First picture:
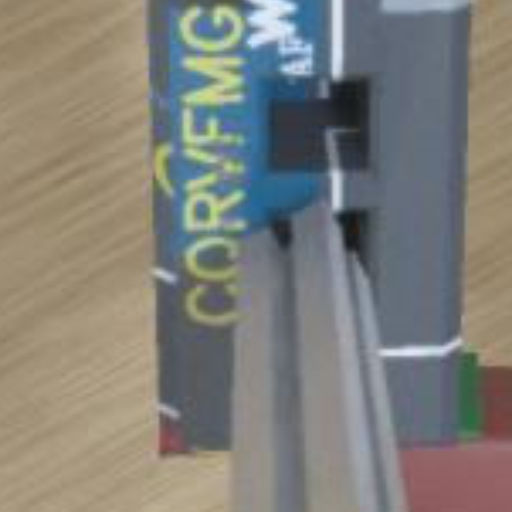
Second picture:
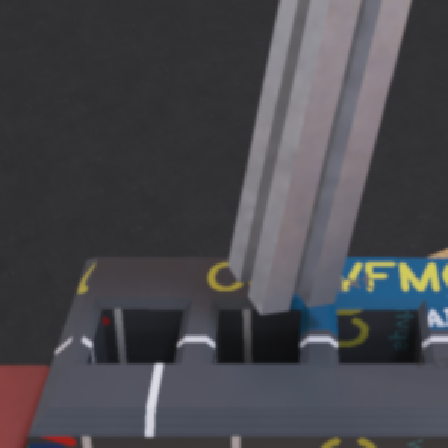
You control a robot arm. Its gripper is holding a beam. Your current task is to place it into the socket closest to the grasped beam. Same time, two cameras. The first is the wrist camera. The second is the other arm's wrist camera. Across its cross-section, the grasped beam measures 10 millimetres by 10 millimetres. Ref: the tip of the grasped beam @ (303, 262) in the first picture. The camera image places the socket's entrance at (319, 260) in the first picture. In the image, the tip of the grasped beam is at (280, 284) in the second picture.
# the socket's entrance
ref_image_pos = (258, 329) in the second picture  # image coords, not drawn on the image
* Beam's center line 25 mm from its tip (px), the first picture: (308, 339)
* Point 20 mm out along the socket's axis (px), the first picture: (331, 356)
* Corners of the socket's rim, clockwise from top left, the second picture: (219, 302), (301, 302), (299, 358), (212, 358)
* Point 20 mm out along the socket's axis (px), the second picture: (254, 192)
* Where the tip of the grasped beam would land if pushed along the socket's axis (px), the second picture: (280, 319)
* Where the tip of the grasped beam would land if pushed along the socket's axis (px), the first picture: (300, 238)
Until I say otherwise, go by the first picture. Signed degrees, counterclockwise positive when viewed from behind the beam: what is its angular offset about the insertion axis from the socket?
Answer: +28
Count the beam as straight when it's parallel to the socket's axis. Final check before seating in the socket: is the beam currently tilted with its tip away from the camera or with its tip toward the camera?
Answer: It is tilted with its tip 11° away from the camera.
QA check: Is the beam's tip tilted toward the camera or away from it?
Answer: The tip is tilted 11° away from the camera.
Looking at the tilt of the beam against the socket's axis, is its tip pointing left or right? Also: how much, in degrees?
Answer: 1 degree right
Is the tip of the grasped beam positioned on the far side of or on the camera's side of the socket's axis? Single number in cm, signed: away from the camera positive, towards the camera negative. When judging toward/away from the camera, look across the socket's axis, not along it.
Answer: -0.3
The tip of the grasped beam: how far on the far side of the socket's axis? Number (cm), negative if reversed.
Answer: -0.3
